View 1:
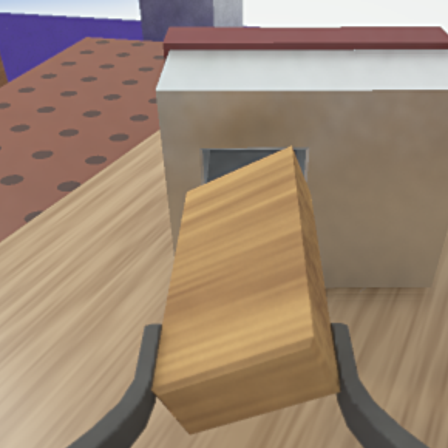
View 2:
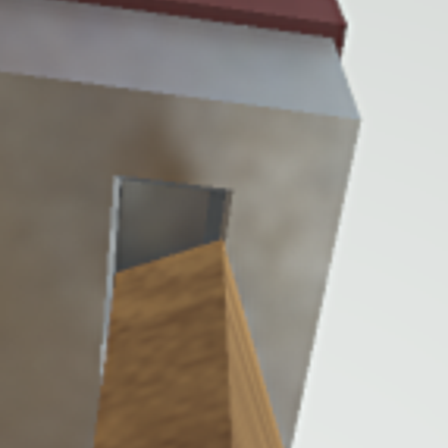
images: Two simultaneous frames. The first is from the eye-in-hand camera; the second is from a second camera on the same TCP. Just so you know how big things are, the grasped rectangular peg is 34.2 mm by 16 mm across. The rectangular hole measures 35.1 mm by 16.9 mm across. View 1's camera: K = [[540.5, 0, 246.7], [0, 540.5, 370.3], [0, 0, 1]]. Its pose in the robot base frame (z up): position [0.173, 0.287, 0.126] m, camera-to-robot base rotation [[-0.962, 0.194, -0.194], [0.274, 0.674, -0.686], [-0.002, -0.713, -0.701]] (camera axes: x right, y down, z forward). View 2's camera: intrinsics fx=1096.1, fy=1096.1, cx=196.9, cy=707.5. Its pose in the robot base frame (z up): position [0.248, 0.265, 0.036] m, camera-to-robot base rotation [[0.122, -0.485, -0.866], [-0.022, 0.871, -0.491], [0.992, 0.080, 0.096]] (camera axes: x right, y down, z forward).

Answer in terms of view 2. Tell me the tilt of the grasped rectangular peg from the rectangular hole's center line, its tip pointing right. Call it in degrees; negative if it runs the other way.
1
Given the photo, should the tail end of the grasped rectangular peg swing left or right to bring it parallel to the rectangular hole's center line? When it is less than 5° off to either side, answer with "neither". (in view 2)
neither
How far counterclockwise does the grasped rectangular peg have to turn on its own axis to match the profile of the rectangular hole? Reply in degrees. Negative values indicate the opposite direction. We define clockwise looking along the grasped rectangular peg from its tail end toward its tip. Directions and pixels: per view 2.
-24
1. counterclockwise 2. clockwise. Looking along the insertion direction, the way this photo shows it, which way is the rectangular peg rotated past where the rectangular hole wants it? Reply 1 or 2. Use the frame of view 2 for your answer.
1
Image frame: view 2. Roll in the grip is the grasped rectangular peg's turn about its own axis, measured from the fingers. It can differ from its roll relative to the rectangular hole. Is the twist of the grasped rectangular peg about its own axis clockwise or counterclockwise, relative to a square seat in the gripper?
counterclockwise
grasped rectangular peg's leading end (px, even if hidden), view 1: (248,191)
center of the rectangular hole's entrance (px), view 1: (254,175)
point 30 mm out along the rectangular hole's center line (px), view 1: (255,218)
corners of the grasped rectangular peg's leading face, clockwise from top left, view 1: (192,192), (289,149), (305,190), (212,228)
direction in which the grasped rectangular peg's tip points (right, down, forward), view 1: [0.01, -0.71, 0.70]
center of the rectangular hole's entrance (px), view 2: (162,295)
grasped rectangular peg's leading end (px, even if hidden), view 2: (203,360)
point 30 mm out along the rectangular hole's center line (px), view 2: (159,383)
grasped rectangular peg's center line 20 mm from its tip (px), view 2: (204,427)
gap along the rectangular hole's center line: 25.3 mm
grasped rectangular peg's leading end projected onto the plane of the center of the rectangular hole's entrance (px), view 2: (201,288)
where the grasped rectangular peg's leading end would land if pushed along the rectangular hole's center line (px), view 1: (248,156)
